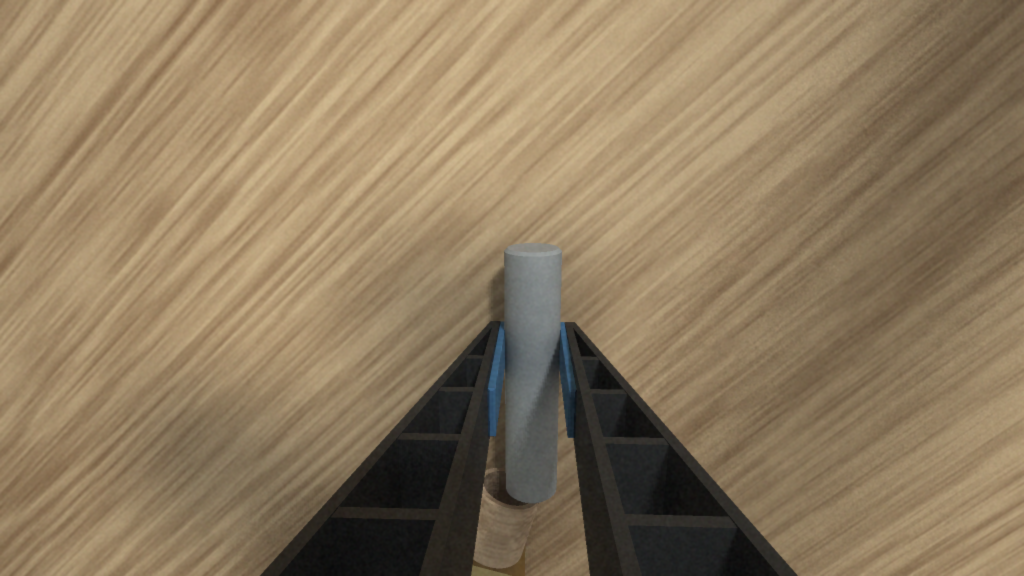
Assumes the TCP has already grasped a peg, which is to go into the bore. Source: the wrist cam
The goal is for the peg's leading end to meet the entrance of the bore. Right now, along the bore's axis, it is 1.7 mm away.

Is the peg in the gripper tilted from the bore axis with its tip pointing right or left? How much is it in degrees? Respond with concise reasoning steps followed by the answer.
Tip at (531, 488)
50 mm back along its center line: (532, 294)
If it were straight, that would be at (592, 301)
The difference has a component of 58.5 px left
At about 4.49 px/mm, that's 58.5 / 4.49 = 13.0 mm
Its tail end leans asin(13.0 / 50) = 15° that way, so its tip points right
So: 15° right
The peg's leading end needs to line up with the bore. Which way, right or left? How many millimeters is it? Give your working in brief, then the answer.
Tip at (531, 488), bore at (508, 487)
Gap along the axis ≈ 1.7 mm
Pushed straight in, it lands at (529, 494)
Its miss has a component of 21.5 px right
Scale that way ≈ 4.06 px/mm
Offset = 21.5 / 4.06 = 5.3 mm
So: 5.3 mm left
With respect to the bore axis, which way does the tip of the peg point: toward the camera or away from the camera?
away
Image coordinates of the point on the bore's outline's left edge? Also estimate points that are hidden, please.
(484, 478)
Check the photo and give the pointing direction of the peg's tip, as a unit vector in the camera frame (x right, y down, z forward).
[0.00, 0.97, 0.26]
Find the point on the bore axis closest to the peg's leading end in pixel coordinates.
(510, 481)
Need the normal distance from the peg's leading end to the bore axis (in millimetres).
5.3
